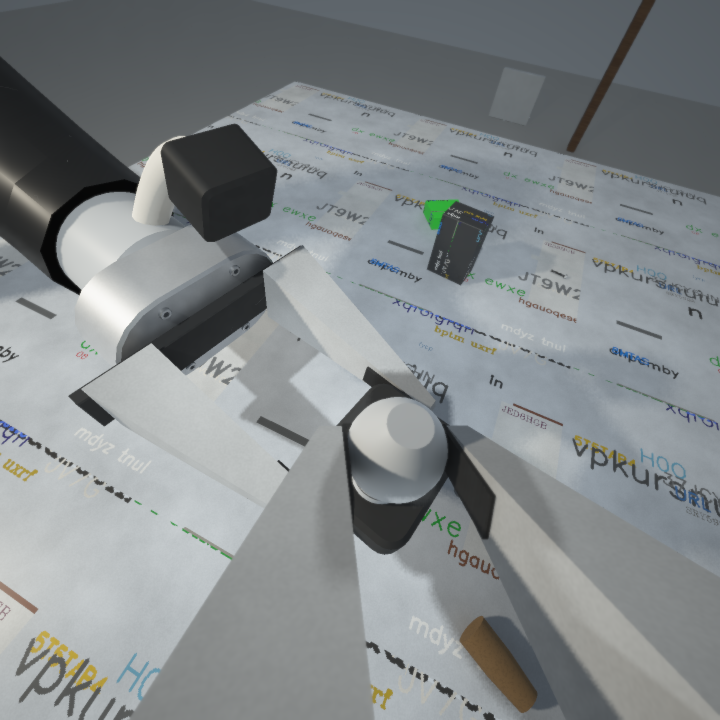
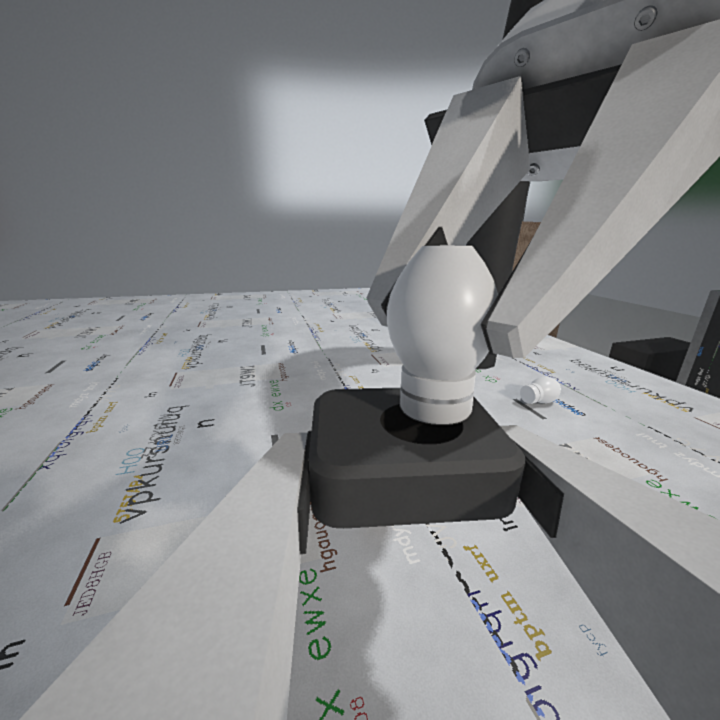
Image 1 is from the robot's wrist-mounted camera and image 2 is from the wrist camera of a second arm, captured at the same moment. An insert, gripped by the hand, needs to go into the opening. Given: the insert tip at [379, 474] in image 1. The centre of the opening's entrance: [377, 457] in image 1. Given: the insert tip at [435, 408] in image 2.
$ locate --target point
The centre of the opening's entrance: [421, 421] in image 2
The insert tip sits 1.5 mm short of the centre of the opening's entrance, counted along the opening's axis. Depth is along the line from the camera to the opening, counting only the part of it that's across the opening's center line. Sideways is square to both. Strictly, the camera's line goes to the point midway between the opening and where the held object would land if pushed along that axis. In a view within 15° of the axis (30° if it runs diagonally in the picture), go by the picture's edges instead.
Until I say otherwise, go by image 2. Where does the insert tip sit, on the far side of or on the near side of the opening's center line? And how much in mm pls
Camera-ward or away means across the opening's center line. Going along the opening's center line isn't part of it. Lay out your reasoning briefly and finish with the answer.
Image 2: tip at [435, 408], opening at [421, 421]
Image 1: tip at [379, 474], opening at [377, 457]
Let g be the gap along the axis, d the offset away from image 2's camera, and s the offset to the right in image 2
s ≈ 3.5 mm
In image 2 it looks 4.1 mm out along the axis: 0.87 g + 0.49 d - 0.01 s = 4.1
In image 1 it looks 2.8 mm across the axis (right is positive): 0.83 d - 0.55 s = 2.8
Solving: g = 1.5 mm, d = 5.7 mm
Final answer: 5.7 mm to the far side
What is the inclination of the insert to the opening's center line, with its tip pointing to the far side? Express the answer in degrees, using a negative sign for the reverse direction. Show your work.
Tip at [435, 408]
30 mm back along its center line: [442, 303]
If it were straight, that would be at [444, 304]
The difference has a component of 1.0 px to the far side
At about 0.72 px/mm, that's 1.0 / 0.72 = 1.4 mm
Its back end leans asin(1.4 / 30) = 3° that way, so its tip points to the near side
Final answer: -3
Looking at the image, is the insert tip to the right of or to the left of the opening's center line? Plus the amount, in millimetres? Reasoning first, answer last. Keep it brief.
Tip at [435, 408], opening at [421, 421]
Gap along the axis ≈ 1.5 mm
Pushed straight in, it lands at [434, 412]
Its miss has a component of 12.7 px right
Scale that way ≈ 3.6 px/mm
Offset = 12.7 / 3.6 = 3.5 mm
Final answer: 3.5 mm right
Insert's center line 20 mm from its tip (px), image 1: [390, 456]
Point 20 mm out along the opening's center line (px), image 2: [426, 352]
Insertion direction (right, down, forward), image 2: [-0.01, 0.94, 0.34]
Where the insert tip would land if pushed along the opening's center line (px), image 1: [378, 475]
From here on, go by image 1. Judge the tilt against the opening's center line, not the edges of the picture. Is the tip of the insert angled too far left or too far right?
Too far left
